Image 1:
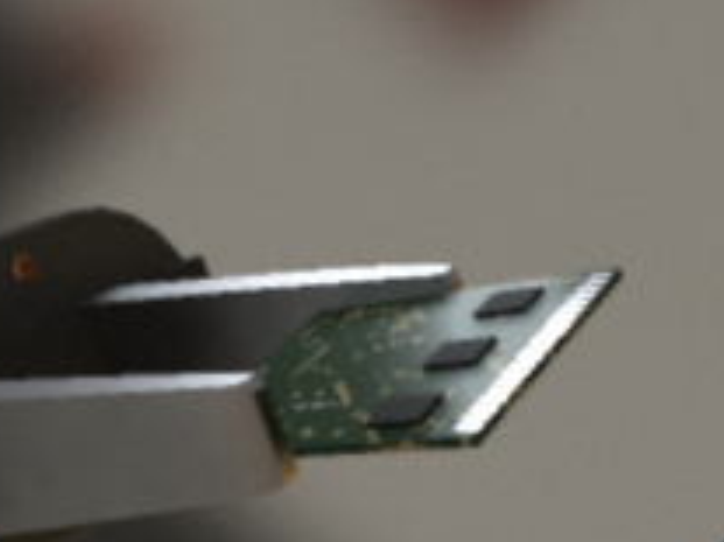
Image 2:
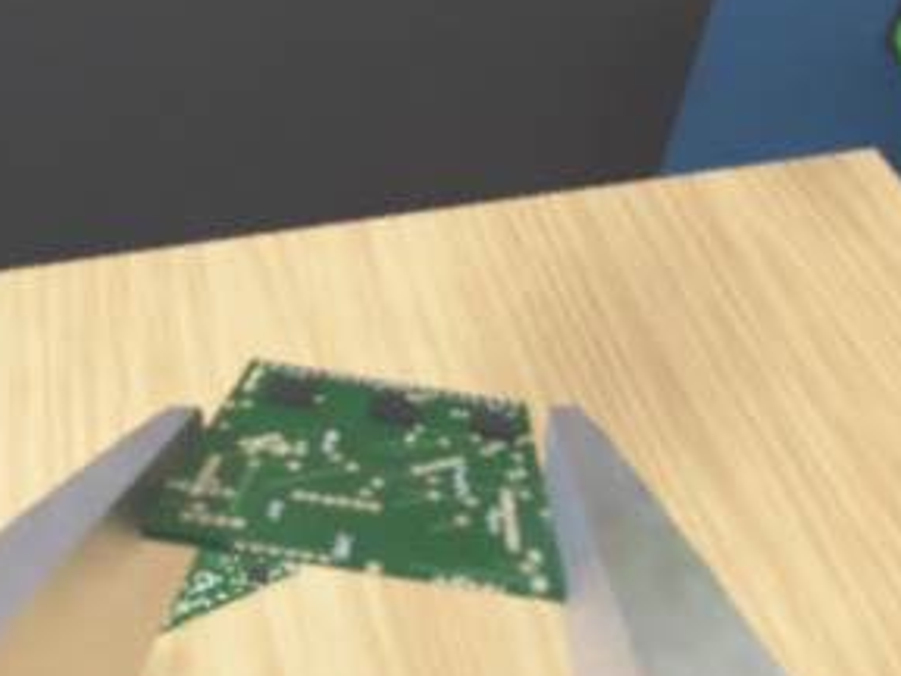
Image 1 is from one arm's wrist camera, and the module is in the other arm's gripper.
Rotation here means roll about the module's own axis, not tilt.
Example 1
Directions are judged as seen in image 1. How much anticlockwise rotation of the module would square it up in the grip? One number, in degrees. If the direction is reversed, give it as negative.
-10

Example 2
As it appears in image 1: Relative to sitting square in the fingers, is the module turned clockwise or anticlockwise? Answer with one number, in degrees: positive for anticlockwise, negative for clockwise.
10

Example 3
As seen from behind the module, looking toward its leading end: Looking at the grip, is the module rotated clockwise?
yes

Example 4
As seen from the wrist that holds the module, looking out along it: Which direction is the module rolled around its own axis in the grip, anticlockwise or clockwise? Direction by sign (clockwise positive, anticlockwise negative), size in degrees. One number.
10

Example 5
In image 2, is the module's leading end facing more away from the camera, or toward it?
away
